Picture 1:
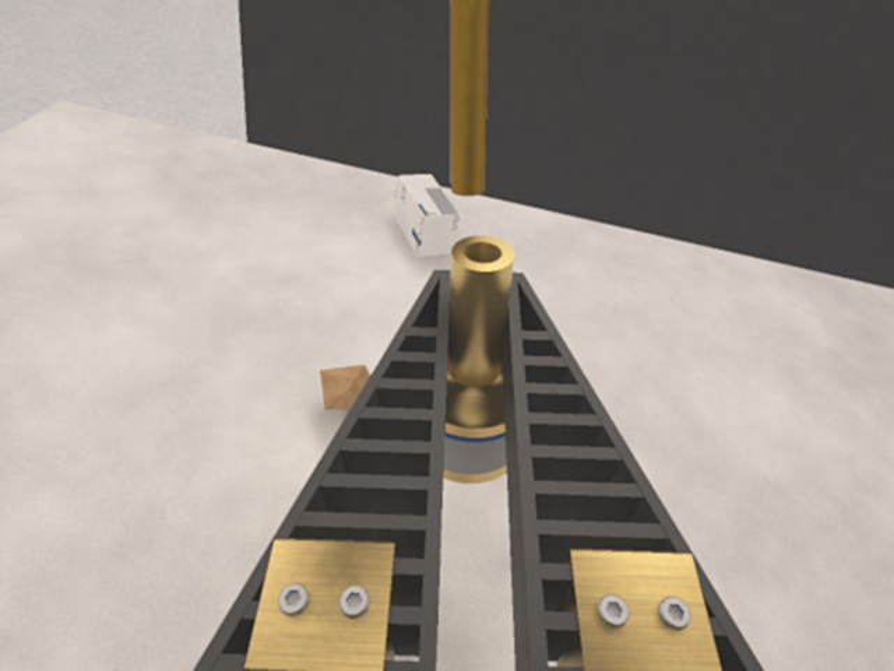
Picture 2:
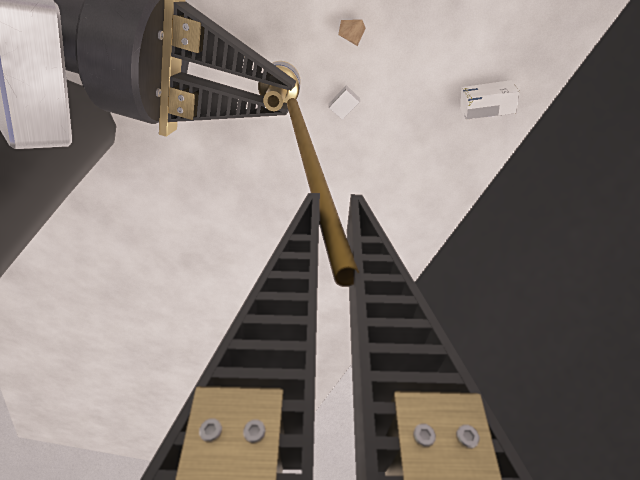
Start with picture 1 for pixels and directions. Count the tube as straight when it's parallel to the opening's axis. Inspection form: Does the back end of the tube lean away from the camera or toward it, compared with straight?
The back end leans 8° away from the camera.
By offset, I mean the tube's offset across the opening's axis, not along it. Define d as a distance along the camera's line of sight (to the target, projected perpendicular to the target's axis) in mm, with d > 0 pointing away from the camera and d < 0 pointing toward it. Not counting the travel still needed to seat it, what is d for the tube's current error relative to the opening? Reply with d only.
11
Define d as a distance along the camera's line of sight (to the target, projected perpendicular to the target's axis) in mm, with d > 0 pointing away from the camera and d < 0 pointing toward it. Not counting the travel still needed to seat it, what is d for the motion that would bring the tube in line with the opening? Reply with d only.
-11
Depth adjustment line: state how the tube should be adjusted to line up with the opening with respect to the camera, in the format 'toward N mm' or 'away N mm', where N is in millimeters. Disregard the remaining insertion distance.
toward 11 mm
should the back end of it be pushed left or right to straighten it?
right
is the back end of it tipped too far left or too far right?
left
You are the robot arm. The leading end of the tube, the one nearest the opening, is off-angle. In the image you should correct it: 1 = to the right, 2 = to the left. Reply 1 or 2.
2
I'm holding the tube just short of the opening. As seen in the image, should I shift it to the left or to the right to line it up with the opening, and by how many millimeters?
To the right, 4 mm
